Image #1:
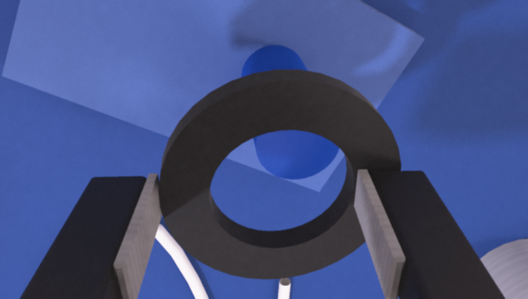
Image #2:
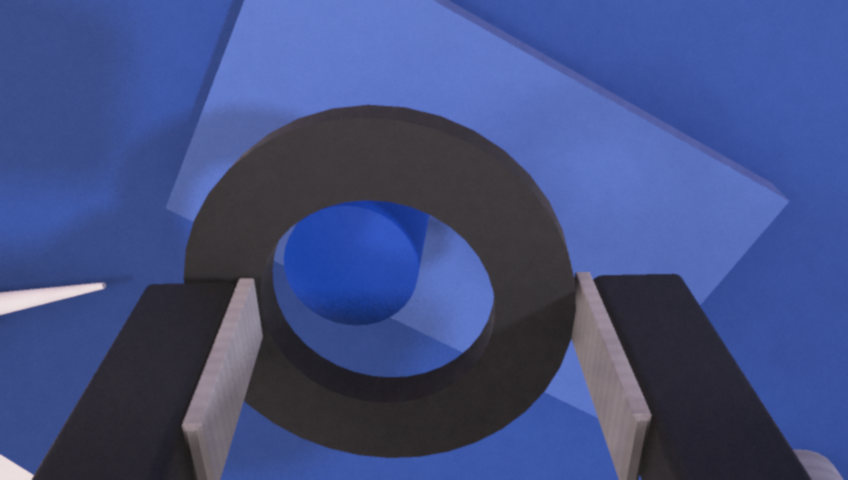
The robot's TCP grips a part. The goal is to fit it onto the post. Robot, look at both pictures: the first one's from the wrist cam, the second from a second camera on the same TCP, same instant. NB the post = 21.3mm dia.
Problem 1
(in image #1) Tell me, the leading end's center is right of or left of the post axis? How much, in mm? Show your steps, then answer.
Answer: Leading end at (278, 178), post at (298, 144)
Gap along the axis ≈ 10.0 mm
Pushed straight on, it lands at (272, 155)
Its miss has a component of 28.4 px left
Scale that way ≈ 4.06 px/mm
Offset = 28.4 / 4.06 = 7.0 mm
Answer: Left, 7.0 mm
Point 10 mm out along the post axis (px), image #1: (307, 166)
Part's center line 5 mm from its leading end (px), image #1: (282, 191)
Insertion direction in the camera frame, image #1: [-0.12, -0.53, 0.84]
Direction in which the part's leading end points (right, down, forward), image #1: [-0.12, -0.53, 0.84]
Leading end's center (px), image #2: (382, 286)
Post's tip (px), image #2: (350, 268)
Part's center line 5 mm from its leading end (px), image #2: (377, 305)
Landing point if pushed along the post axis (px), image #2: (391, 254)
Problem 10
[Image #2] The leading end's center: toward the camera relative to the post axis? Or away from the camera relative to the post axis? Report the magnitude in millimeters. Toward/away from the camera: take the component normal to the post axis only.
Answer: Toward, 4.5 mm
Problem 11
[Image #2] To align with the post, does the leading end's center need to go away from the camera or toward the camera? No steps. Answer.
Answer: Away
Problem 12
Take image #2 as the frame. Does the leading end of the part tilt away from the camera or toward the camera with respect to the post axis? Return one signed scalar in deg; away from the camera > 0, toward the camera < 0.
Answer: 0
